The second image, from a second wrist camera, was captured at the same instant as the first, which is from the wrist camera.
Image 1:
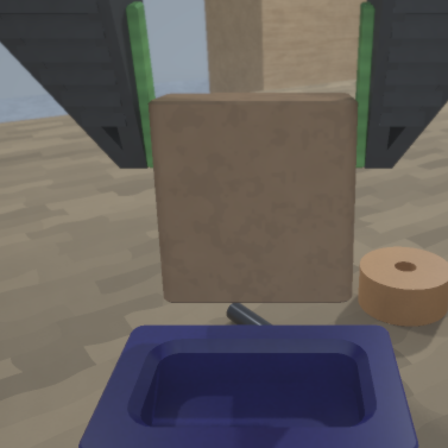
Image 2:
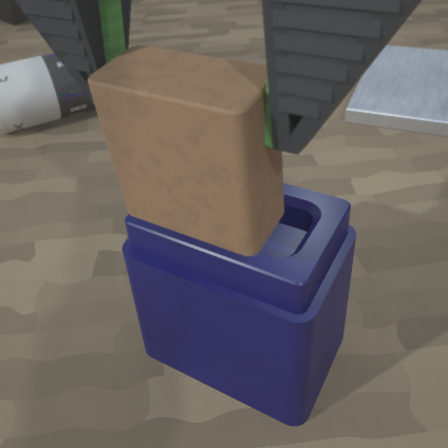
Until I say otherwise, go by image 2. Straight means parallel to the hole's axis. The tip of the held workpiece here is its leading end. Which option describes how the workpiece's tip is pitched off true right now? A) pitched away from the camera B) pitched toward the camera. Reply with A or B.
A
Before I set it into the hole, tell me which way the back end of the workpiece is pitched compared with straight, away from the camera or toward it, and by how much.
Toward the camera by 4.8°
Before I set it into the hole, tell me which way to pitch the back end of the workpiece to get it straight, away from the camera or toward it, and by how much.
Away from the camera by 4.8°
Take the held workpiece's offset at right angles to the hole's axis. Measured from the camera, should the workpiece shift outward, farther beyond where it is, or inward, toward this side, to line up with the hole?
Outward
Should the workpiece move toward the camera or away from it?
away
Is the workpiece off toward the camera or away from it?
toward
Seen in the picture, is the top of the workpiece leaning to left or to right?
left
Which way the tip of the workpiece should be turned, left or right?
It should be turned to the left.
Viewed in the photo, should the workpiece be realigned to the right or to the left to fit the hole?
Right
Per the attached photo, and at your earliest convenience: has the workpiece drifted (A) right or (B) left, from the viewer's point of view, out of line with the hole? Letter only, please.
B
